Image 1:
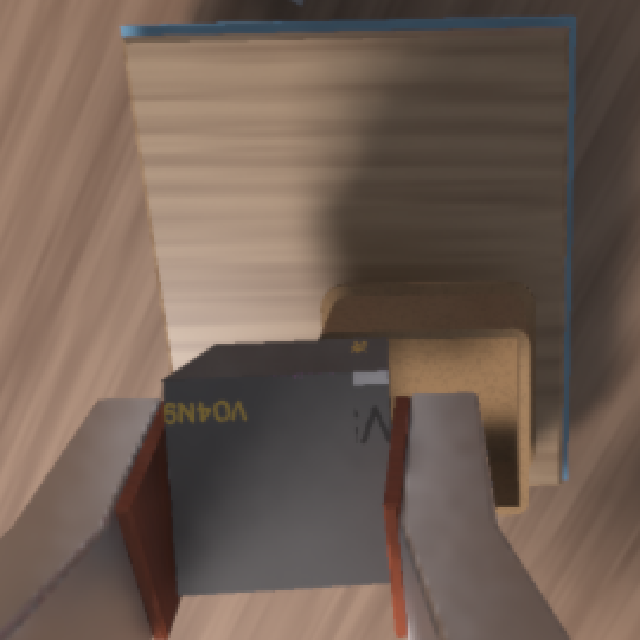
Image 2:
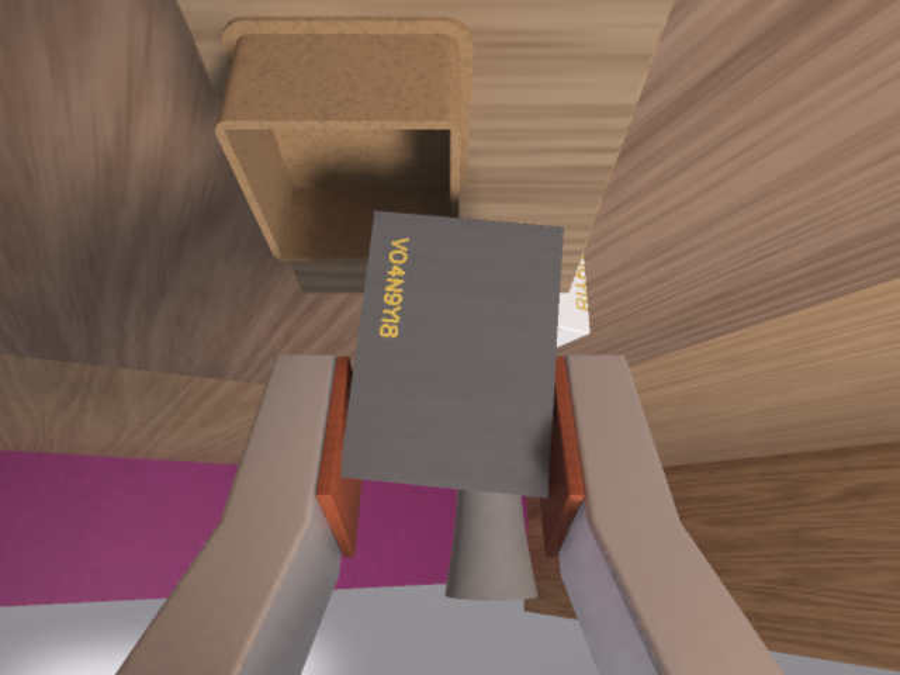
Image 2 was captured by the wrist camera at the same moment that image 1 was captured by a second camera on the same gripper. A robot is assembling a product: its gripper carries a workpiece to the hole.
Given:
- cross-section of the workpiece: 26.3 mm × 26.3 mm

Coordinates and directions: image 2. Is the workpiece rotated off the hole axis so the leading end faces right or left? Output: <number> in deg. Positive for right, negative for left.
+4

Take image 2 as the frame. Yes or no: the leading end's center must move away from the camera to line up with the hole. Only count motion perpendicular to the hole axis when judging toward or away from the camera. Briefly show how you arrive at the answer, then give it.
Image 2: leading end at (467, 252), hole at (353, 203)
Image 1: leading end at (306, 424), hole at (426, 426)
Let g be the gap along the axis, d the offset away from image 2's camera, and s the offset to the right in image 2
s ≈ 18.4 mm
In image 2 it looks 5.3 mm out along the axis: 0.78 g + 0.62 d - 0.08 s = 5.3
In image 1 it looks 1.5 mm out along the axis: 0.44 g - 0.9 d + 0.05 s = 1.5
Solving: g = 6.6 mm, d = 2.6 mm
Final answer: No

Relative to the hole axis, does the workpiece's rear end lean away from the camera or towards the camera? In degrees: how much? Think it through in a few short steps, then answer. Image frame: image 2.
If it were straight, the workpiece would be seen about 55° from end-on
It's seen about 70° from end-on
Its rear end leans 70 - 55 = 15° away from the camera, so its leading end points towards the camera
Final answer: Away, 15°
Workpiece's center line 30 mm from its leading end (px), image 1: (287, 471)
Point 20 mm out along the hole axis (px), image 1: (419, 488)
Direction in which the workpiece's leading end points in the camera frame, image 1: [-0.09, -0.13, 0.99]
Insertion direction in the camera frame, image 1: [0.00, -0.37, 0.93]
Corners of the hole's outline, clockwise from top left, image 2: (223, 129), (450, 129), (450, 257), (282, 257)
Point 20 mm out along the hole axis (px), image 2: (343, 313)
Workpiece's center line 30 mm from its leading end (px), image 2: (449, 440)
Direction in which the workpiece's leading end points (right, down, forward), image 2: [0.10, -0.97, 0.21]
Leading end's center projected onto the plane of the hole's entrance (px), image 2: (466, 219)
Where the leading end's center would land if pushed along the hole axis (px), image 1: (313, 406)
